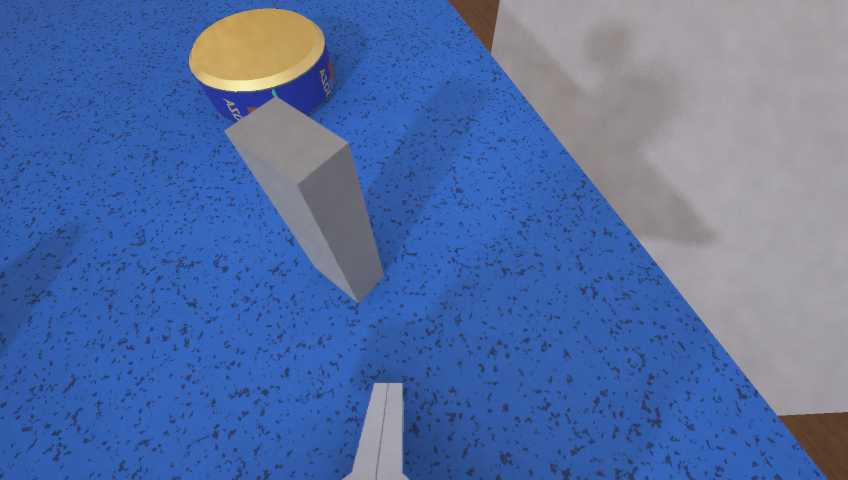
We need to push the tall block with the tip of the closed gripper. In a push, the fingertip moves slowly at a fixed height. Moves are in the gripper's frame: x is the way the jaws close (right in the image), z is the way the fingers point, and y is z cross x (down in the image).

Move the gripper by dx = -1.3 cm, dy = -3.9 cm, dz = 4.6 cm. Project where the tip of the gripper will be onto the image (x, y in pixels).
(368, 265)

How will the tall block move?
It slides, and turns counterclockwise by about 25° (seen from above).
